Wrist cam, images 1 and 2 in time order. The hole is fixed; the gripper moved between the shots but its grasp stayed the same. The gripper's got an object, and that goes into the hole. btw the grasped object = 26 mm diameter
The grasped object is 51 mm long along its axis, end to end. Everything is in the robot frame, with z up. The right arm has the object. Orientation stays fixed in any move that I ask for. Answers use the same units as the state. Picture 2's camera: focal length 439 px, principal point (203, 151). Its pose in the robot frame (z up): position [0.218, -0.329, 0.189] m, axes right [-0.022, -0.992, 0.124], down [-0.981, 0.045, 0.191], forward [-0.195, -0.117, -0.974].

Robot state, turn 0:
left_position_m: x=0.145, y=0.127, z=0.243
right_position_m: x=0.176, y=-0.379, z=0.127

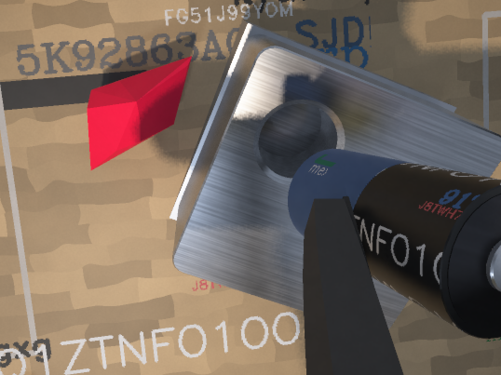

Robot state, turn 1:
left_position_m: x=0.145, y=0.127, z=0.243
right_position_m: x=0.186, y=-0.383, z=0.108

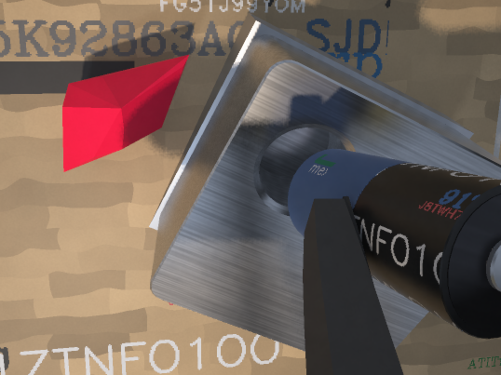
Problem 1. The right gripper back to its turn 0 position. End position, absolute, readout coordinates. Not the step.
x=0.176, y=-0.379, z=0.127
